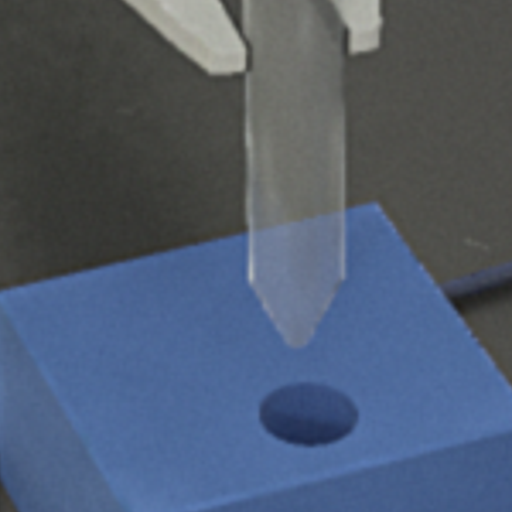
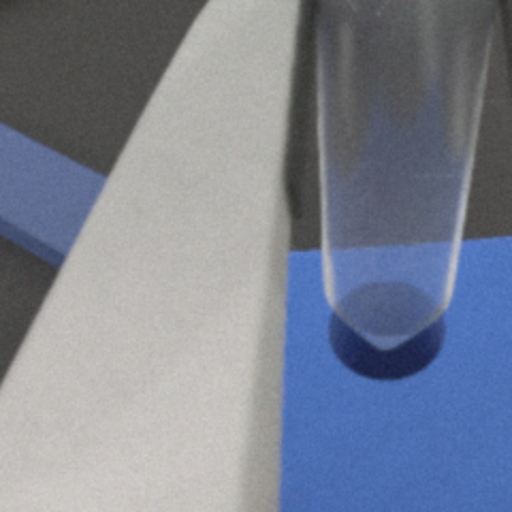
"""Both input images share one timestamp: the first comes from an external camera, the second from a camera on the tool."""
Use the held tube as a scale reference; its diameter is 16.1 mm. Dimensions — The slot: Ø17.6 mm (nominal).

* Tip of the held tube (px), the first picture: (296, 340)
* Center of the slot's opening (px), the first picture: (308, 414)
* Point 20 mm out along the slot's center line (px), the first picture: (313, 324)
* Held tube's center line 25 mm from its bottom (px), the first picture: (295, 227)
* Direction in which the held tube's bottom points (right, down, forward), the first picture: [0.05, 0.72, 0.69]
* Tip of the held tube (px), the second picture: (385, 337)
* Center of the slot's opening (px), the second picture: (386, 329)
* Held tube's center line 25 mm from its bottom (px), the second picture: (391, 232)
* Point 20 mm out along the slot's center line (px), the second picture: (383, 255)
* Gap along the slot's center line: 11 mm
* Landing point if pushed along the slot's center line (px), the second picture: (386, 373)
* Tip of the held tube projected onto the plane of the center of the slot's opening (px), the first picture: (294, 388)
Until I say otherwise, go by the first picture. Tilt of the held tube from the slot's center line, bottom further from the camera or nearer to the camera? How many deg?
1° further
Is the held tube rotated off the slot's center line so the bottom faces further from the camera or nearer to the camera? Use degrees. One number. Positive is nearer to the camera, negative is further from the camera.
-1
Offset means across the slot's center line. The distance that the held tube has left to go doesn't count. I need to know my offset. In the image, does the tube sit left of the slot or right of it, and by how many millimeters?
Left of it, 3 mm
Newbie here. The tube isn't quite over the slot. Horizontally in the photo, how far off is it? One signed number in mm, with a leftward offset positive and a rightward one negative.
+3 mm
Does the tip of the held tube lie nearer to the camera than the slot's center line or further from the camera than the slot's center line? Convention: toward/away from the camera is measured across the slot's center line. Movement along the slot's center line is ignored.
Further
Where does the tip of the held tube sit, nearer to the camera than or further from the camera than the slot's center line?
Further
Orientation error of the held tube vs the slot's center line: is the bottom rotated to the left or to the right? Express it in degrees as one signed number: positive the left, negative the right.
-3
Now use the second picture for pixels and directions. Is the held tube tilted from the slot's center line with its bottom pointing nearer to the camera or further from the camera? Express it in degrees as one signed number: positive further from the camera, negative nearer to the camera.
0
